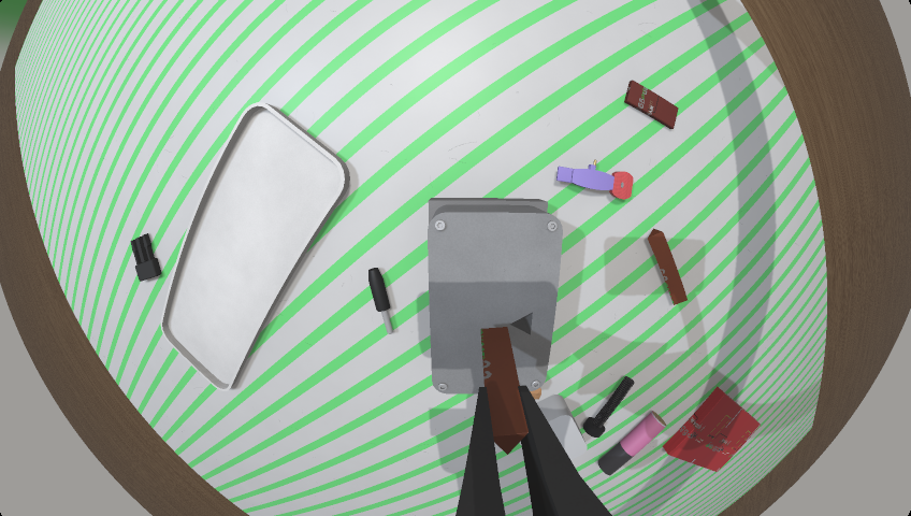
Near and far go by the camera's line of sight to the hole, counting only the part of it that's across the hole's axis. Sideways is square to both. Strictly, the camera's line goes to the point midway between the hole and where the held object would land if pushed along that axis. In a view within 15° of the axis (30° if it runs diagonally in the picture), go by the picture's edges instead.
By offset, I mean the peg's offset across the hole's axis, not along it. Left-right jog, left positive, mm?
-15 mm

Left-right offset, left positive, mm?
15 mm

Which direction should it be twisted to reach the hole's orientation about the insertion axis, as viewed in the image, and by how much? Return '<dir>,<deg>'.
counterclockwise,25

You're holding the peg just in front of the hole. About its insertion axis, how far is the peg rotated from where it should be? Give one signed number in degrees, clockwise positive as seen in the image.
+25°

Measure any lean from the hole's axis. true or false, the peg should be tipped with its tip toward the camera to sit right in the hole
false

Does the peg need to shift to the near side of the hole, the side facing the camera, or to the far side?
far

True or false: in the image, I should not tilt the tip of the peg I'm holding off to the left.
False
